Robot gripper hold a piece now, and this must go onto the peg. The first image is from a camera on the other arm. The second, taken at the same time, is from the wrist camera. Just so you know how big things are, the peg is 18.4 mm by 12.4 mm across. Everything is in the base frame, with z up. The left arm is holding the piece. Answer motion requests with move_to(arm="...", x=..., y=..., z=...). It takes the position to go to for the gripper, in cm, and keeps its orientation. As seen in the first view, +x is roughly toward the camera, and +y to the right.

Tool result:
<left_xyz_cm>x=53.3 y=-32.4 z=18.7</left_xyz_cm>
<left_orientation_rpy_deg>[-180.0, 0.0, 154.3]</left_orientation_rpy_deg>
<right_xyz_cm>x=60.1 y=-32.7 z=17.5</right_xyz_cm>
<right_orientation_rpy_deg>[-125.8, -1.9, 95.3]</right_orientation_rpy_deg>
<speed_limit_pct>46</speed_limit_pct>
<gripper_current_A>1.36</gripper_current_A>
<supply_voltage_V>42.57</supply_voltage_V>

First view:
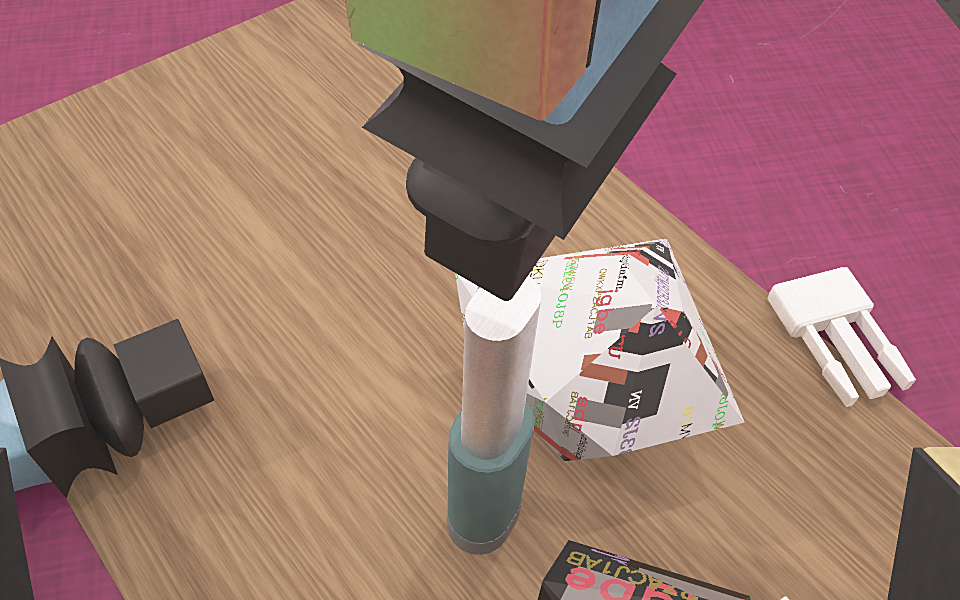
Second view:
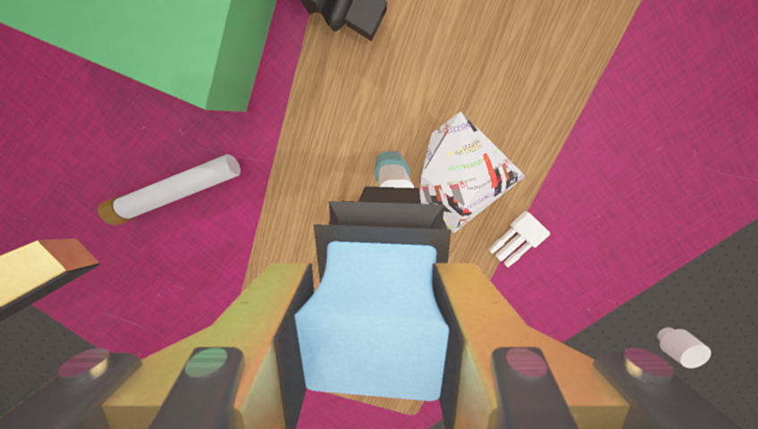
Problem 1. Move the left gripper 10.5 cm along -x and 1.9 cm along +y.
move_to(arm="left", x=42.8, y=-30.5, z=18.7)
